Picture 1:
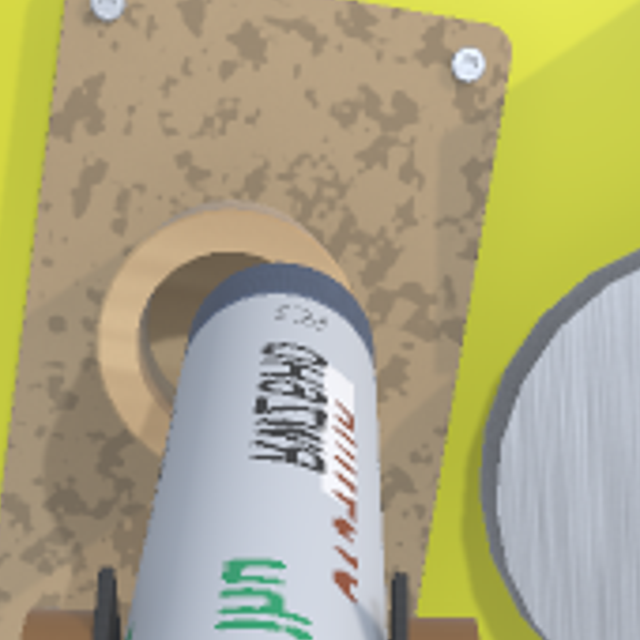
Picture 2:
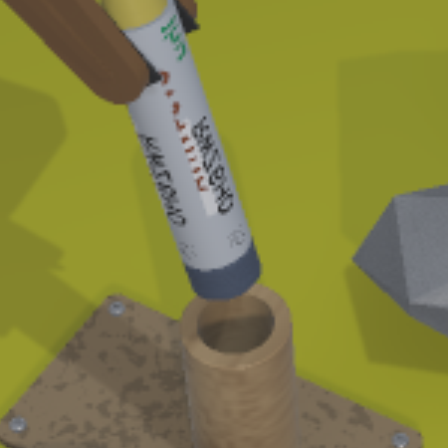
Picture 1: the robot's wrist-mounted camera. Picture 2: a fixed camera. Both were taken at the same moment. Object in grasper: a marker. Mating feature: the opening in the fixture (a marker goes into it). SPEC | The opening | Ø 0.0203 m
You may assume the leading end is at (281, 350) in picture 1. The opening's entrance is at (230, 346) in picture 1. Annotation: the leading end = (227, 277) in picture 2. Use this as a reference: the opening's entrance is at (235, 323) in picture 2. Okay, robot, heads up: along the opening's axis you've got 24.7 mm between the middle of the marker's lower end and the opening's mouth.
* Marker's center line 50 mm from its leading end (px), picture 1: (264, 551)
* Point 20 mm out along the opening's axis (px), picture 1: (229, 363)
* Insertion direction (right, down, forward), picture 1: [-0.05, -0.22, 0.98]
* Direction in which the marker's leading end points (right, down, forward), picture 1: [0.00, -0.43, 0.90]
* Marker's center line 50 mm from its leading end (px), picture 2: (175, 126)
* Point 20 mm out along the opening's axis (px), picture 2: (230, 273)
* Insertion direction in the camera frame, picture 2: [-0.02, 0.72, 0.70]
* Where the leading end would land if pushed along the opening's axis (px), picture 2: (233, 339)
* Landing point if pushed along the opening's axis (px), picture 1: (277, 330)

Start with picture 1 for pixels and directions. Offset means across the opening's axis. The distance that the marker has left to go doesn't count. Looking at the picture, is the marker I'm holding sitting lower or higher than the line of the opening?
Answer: higher

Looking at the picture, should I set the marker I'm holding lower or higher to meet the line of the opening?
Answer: lower

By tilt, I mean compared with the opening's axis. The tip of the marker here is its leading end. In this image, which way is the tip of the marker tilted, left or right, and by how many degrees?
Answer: Right, 3 degrees

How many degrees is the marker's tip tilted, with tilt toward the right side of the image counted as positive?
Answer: 3°

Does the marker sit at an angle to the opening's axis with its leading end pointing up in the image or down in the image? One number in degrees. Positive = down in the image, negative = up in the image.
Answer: -13

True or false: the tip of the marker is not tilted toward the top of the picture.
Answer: False
